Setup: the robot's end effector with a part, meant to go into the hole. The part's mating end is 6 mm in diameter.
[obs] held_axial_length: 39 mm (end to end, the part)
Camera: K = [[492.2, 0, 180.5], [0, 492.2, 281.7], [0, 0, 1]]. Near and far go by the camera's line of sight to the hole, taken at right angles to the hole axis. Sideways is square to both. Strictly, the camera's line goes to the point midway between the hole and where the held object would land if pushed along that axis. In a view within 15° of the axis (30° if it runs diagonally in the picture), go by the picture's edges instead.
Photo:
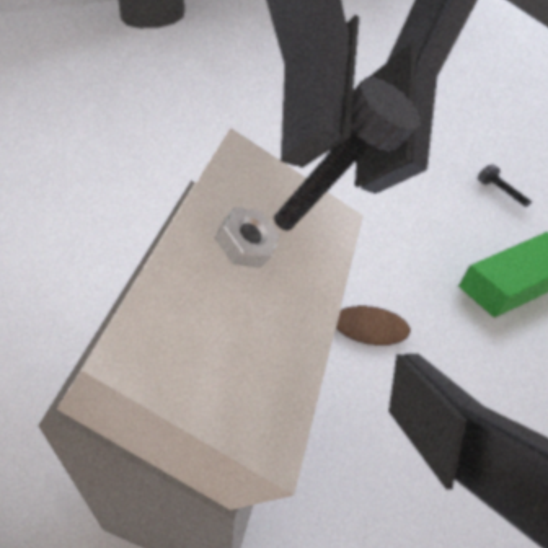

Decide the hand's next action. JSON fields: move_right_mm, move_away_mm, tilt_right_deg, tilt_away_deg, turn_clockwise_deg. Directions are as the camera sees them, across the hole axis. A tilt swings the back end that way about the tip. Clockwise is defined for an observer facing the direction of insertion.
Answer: {"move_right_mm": -4.2, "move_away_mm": 1.9, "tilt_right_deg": 1, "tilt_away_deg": -2, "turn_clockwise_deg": 0}
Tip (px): (282,222)
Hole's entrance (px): (253,230)
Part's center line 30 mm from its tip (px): (361,135)
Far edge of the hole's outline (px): (259,224)
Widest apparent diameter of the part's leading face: 23 px
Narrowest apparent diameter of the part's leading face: 14 px
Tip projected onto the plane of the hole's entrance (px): (261,244)
